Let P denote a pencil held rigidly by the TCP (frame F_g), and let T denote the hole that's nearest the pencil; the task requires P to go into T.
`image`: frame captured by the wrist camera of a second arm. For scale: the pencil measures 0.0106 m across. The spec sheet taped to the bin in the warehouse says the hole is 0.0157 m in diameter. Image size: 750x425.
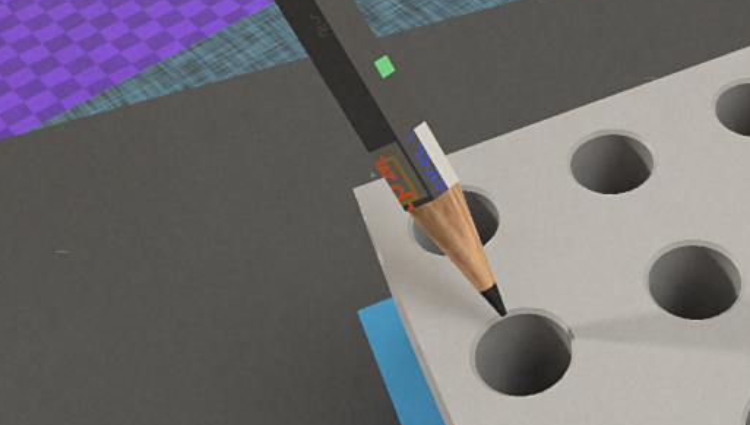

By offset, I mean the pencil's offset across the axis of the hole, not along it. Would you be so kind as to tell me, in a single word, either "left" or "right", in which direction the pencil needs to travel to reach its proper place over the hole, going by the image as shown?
right

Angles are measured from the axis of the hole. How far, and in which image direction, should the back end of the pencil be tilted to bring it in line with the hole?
18° to the right

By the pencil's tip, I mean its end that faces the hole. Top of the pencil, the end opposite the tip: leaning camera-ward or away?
Away

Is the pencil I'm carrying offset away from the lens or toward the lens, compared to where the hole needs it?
It's offset away from the lens.
